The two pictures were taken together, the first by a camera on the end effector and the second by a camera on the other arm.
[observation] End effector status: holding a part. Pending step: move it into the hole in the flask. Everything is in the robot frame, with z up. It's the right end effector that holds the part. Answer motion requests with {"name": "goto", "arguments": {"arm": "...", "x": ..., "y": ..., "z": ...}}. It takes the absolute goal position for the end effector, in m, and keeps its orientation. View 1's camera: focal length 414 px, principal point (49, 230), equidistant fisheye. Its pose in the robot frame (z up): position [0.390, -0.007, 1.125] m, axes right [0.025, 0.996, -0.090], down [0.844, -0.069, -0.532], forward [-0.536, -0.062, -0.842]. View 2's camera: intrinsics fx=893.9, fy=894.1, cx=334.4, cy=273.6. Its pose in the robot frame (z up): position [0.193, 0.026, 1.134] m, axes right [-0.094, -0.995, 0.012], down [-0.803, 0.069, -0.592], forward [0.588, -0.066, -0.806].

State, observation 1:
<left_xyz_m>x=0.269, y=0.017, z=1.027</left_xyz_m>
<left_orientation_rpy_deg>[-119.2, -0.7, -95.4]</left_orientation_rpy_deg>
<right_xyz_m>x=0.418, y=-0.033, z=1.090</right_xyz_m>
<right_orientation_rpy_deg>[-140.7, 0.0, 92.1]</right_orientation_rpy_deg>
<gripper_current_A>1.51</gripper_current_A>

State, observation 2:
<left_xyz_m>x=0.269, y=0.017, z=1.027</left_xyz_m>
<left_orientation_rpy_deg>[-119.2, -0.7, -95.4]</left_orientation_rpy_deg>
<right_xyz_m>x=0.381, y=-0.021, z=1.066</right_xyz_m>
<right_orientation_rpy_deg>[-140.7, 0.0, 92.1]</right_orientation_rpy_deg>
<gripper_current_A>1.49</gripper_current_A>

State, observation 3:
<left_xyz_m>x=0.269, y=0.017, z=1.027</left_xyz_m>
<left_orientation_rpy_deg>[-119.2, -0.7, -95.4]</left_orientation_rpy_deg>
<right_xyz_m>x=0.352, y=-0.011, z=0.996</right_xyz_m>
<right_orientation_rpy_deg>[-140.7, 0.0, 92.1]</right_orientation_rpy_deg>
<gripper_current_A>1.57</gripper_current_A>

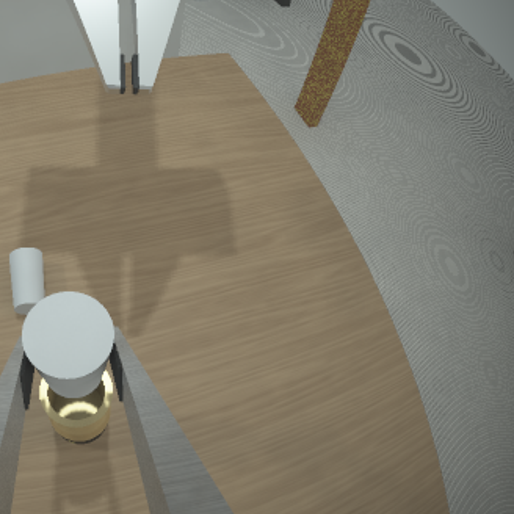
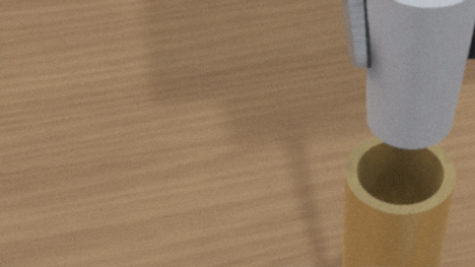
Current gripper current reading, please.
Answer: 1.57 A
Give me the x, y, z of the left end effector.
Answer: x=0.269, y=0.017, z=1.027
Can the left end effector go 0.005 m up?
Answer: {"name": "goto", "arguments": {"arm": "left", "x": 0.269, "y": 0.017, "z": 1.032}}
